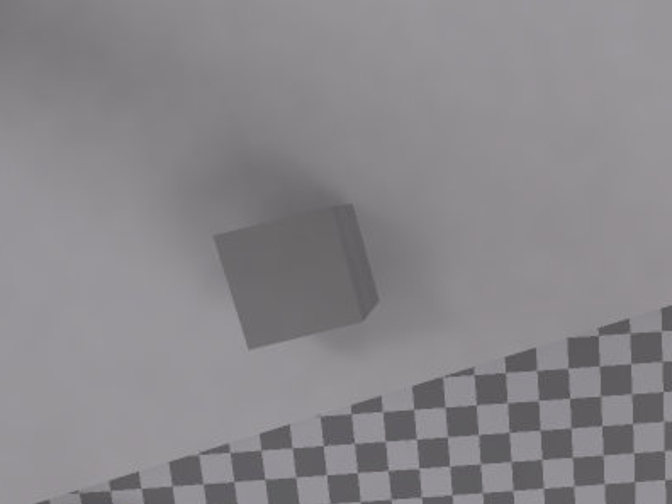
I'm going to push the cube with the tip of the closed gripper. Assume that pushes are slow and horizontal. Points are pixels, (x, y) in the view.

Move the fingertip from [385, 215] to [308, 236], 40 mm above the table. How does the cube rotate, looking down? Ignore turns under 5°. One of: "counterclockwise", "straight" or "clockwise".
counterclockwise

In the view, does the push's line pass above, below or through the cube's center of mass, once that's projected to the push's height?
Above it

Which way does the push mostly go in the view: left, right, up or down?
left
